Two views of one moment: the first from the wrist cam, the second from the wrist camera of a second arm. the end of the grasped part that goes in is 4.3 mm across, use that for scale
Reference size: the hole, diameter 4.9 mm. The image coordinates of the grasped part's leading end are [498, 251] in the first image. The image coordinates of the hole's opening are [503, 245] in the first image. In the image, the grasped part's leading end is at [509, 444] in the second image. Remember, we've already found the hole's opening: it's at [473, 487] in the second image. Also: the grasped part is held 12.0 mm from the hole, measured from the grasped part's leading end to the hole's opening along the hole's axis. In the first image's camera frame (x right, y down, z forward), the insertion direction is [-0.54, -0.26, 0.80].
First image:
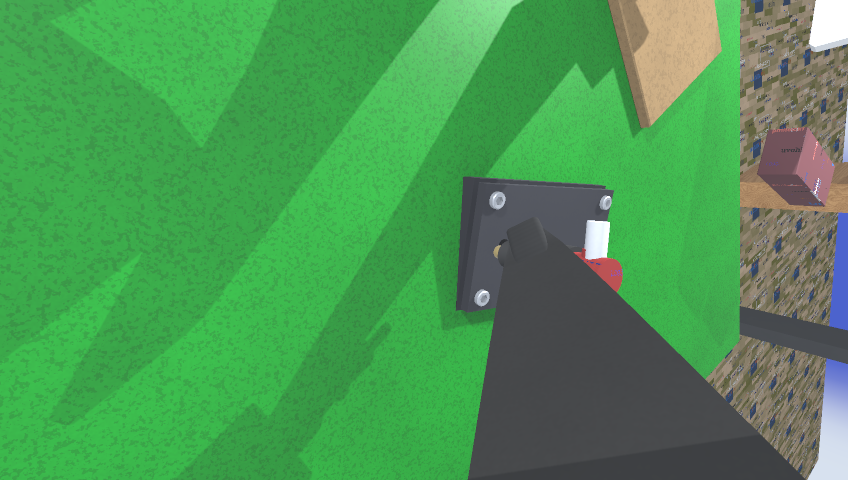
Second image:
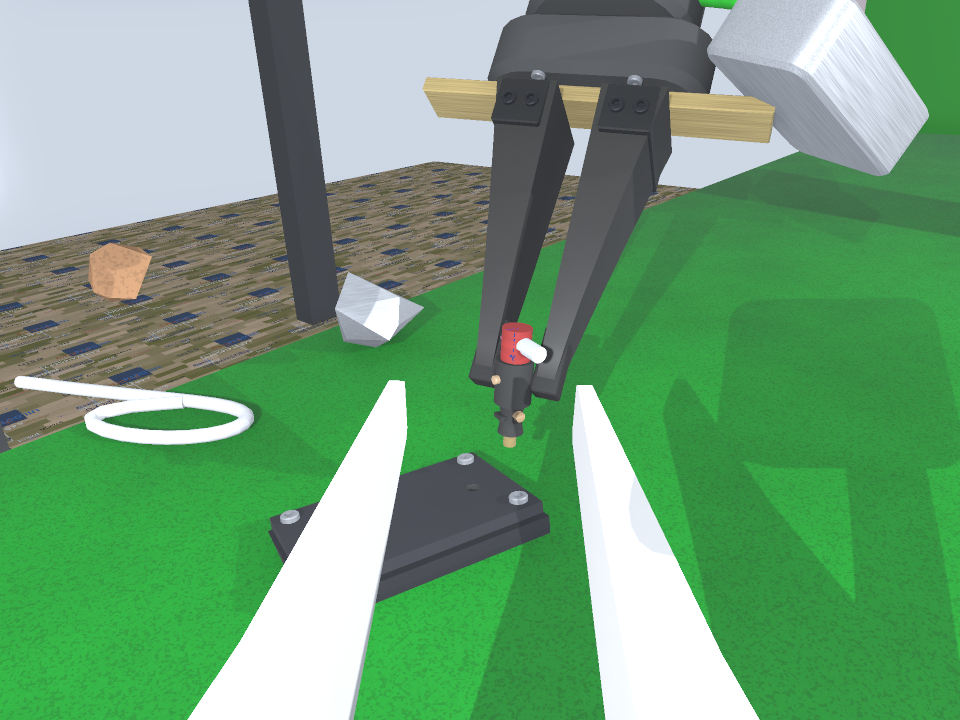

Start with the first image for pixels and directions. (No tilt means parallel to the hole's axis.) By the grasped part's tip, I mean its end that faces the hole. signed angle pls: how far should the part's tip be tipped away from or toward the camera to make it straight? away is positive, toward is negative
-8°
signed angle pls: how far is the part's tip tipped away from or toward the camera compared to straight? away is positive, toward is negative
+8°
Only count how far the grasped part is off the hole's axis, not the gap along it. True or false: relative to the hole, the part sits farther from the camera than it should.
False
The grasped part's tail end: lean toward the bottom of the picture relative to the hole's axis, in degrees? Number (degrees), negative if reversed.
-6
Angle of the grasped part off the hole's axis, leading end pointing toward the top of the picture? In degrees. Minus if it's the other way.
-6
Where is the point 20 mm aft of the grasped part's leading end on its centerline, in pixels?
[542, 262]
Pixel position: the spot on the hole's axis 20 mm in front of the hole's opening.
[545, 261]
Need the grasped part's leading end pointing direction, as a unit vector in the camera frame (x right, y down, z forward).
[-0.47, -0.13, 0.87]
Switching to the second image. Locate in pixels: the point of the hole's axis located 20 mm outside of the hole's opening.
[466, 432]
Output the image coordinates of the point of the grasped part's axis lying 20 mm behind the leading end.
[513, 390]
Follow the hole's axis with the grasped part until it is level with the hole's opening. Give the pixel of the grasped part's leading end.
[512, 476]
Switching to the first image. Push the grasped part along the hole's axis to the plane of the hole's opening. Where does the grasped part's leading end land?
[475, 242]
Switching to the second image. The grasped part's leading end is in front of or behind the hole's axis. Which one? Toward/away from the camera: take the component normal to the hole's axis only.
behind
